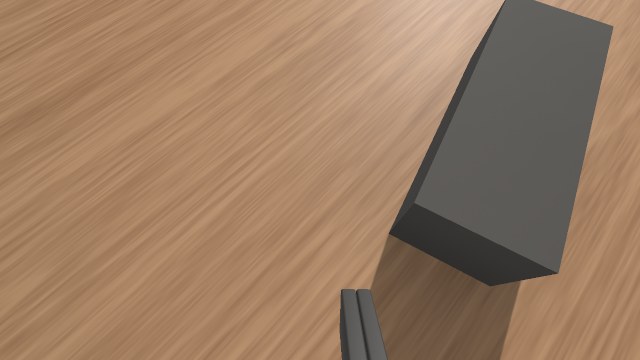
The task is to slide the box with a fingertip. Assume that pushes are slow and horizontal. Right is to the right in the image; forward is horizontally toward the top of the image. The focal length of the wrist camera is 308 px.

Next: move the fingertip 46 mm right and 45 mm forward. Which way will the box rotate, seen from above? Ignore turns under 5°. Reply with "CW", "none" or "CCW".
none

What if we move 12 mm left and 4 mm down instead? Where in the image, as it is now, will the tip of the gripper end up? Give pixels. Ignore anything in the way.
(312, 309)
